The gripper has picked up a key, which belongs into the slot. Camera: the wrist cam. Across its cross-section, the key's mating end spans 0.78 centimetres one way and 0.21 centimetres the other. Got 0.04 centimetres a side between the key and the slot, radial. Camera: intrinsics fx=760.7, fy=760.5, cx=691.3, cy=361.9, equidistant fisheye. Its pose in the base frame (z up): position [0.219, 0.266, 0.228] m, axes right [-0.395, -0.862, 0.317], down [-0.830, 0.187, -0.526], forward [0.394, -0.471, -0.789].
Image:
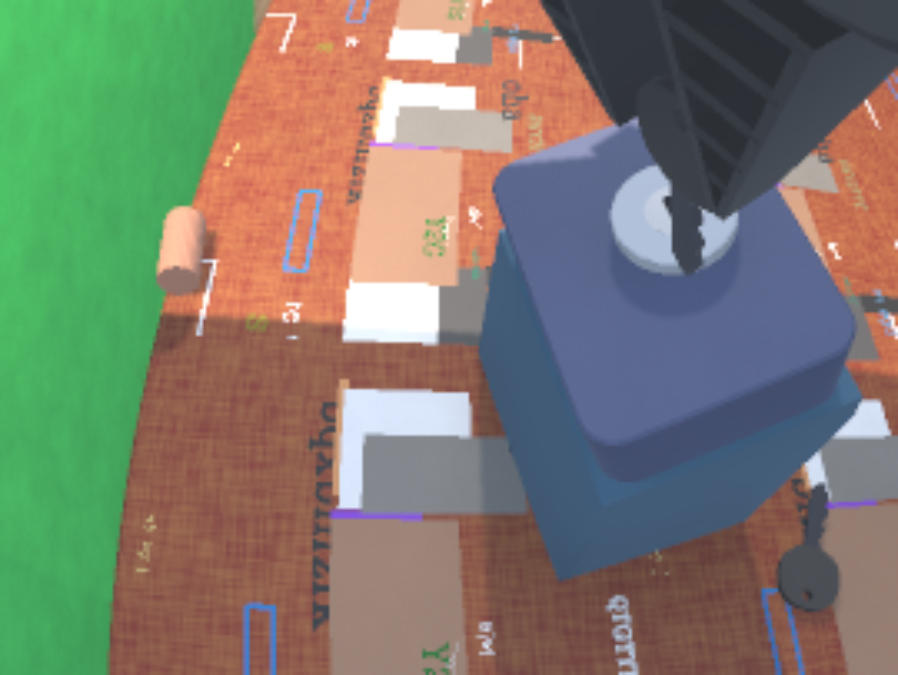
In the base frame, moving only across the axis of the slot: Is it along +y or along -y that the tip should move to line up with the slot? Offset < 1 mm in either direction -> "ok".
-y
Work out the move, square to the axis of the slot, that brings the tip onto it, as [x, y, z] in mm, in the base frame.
[21.1, -4.7, 1.9]
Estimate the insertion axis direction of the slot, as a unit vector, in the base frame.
[0.00, -0.37, -0.93]
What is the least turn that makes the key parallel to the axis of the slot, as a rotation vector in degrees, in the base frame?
[-2, 0, 0]
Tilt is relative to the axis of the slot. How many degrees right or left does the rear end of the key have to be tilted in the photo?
2° left.
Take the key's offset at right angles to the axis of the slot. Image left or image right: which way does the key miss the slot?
Image right
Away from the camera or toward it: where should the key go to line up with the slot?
Away from it
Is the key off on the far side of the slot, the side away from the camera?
No
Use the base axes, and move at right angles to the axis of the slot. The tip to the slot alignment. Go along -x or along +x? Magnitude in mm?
+x, 21.1 mm
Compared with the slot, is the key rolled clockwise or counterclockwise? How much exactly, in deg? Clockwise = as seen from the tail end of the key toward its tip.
Unclear from this view: probably between 2° clockwise and 27° counterclockwise. I'd look again from closer, or from another side.
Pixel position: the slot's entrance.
[674, 209]
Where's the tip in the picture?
[688, 269]
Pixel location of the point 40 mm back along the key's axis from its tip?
[688, 137]
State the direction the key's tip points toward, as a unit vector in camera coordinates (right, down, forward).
[0.00, 0.43, 0.90]
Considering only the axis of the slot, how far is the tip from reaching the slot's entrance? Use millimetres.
8.4 mm
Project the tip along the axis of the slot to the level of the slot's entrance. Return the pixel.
[690, 290]
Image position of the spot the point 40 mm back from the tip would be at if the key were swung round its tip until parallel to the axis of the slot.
[680, 139]
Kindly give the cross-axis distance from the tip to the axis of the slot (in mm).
21.7 mm
